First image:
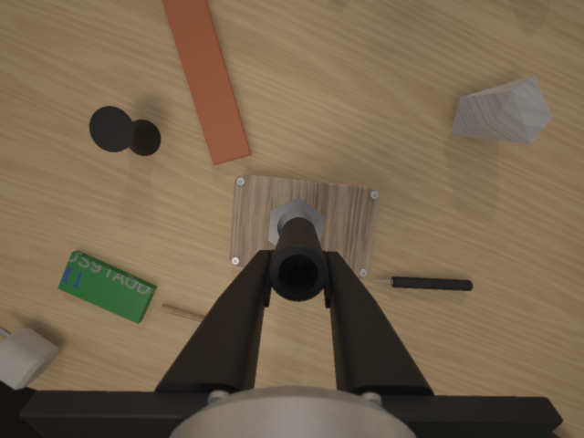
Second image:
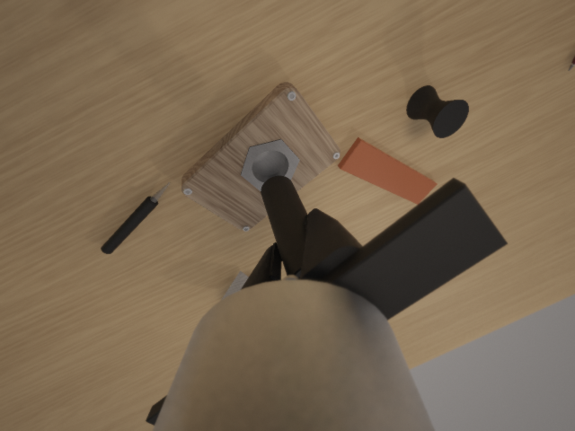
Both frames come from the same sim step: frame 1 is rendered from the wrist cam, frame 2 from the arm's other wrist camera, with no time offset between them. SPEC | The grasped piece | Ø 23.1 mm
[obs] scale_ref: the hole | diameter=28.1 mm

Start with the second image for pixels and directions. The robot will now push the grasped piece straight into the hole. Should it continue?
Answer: No. Move the grasped piece 1.8 mm to the right. Then push it straight in.
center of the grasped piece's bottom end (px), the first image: (298, 234)
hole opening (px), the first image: (295, 228)
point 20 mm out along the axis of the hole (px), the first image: (295, 233)
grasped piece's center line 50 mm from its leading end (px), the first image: (298, 255)
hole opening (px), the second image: (270, 167)
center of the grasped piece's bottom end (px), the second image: (277, 190)
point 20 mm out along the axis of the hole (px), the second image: (276, 182)
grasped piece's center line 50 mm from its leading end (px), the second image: (298, 241)
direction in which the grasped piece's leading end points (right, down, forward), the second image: [-0.28, -0.65, 0.71]
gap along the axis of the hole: 26.6 mm
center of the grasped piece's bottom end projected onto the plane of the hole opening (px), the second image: (269, 169)
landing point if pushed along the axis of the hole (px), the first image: (298, 227)
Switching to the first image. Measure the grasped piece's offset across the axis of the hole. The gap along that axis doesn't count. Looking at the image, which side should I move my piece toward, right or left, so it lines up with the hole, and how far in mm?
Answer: Left, 2.2 mm
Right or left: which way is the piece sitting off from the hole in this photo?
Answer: right
